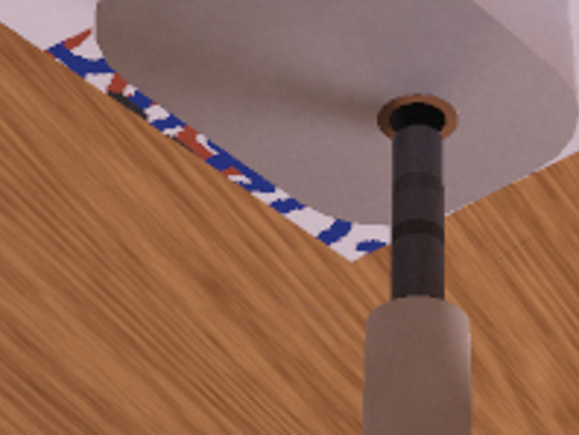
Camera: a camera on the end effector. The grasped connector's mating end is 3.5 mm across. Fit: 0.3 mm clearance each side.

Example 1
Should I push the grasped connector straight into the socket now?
Yes. It's lined up and straight, so push it straight in.
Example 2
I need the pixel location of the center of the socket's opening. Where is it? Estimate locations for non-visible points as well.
[417, 119]
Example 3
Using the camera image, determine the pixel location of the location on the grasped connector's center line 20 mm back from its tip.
[417, 421]
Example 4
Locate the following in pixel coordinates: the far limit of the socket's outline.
[417, 137]
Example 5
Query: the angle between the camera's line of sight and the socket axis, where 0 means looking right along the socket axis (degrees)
53°
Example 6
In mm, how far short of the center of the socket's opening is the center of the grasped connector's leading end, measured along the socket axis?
1 mm
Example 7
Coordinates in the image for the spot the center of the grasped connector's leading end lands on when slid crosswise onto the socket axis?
[417, 132]
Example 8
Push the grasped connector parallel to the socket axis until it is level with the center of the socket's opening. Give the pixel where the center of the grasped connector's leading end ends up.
[417, 121]
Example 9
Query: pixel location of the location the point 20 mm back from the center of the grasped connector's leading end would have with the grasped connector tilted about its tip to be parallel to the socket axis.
[417, 421]
